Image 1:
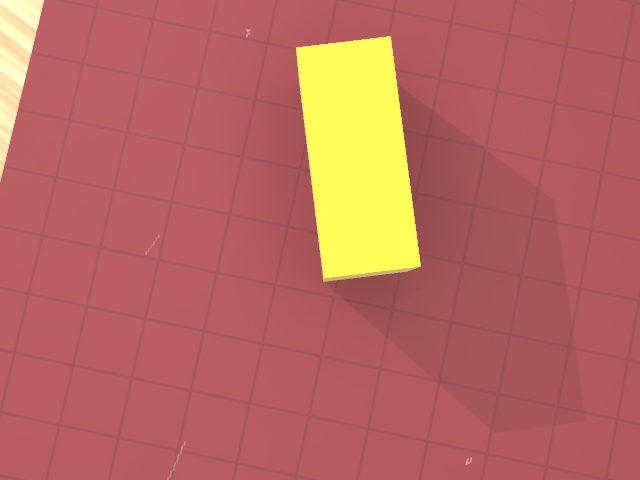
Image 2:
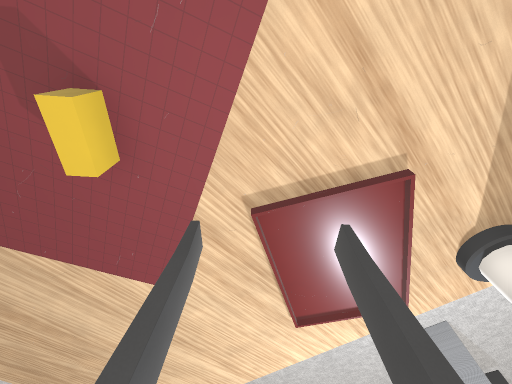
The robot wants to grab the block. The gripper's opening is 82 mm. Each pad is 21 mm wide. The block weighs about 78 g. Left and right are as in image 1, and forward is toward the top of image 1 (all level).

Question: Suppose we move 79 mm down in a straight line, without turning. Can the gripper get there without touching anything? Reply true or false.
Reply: true
